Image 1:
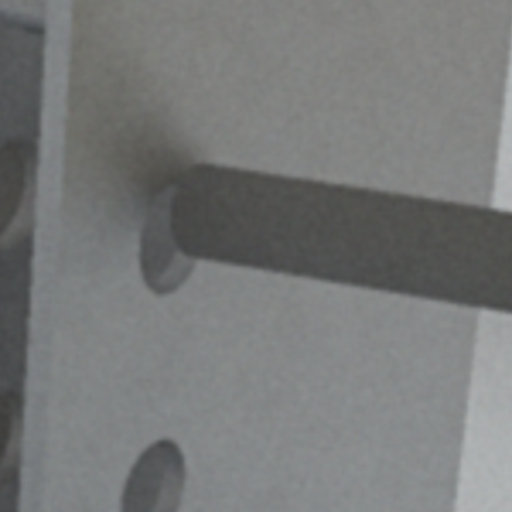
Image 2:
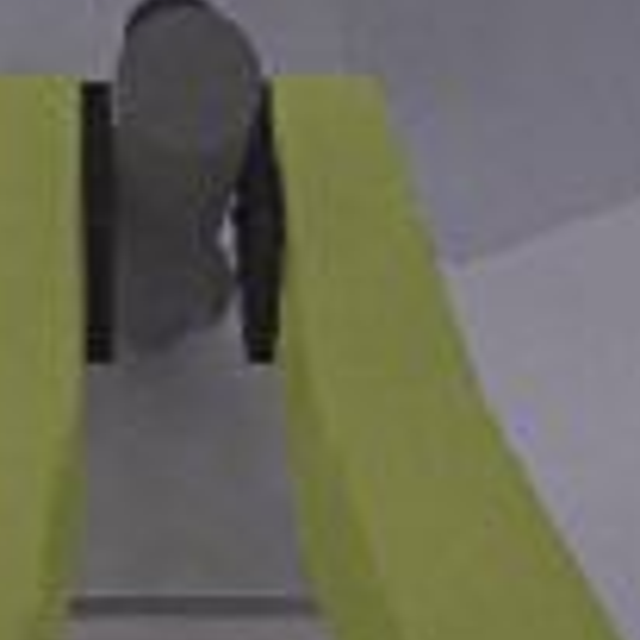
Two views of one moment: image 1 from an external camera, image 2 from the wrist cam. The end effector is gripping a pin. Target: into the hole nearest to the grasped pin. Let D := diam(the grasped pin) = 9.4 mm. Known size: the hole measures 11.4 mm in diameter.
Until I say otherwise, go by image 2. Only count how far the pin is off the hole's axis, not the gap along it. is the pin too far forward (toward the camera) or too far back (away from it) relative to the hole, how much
too far forward, 2.9 mm

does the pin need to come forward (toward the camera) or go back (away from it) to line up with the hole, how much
back, 2.9 mm

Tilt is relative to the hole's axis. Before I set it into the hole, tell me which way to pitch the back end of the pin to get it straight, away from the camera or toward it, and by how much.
Away from the camera by 5°

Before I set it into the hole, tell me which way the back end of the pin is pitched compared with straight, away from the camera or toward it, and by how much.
Toward the camera by 5°

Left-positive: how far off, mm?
2.7 mm
